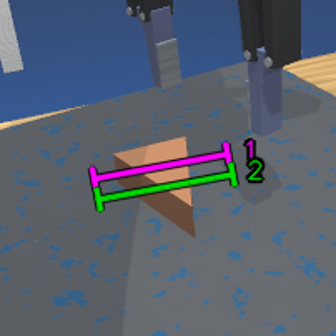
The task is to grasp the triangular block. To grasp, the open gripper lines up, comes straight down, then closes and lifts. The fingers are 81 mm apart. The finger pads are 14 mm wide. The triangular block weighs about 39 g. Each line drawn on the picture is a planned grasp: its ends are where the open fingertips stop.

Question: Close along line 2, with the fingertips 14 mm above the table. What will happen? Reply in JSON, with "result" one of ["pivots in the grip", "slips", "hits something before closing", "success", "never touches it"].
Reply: {"result": "success"}
